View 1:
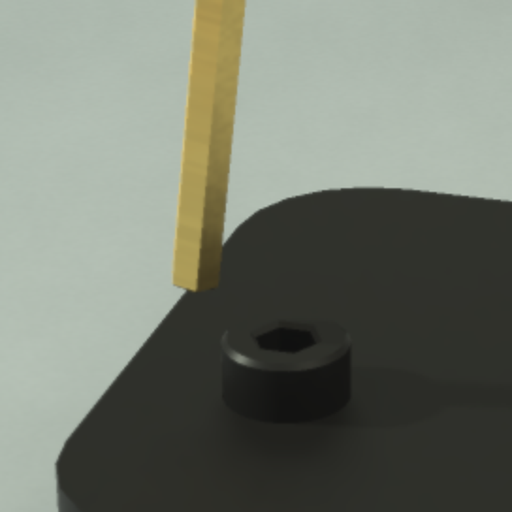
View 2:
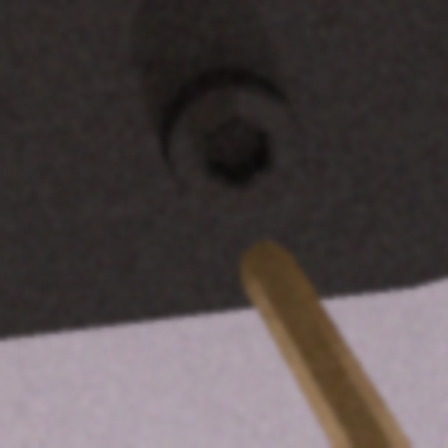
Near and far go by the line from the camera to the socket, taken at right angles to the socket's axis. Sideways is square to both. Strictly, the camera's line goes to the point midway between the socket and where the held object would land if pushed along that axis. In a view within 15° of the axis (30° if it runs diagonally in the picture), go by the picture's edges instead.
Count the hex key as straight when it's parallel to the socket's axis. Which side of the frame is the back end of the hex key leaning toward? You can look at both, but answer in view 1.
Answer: Right
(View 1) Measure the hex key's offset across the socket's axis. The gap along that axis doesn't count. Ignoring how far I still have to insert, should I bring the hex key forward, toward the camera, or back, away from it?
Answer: I should bring it forward.
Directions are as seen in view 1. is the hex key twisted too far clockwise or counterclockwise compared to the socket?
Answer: clockwise
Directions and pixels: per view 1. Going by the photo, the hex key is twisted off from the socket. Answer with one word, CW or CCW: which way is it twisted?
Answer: CW
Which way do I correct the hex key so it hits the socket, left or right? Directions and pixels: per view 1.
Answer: right
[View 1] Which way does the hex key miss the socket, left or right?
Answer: left
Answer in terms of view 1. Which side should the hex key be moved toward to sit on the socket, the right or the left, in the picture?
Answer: right
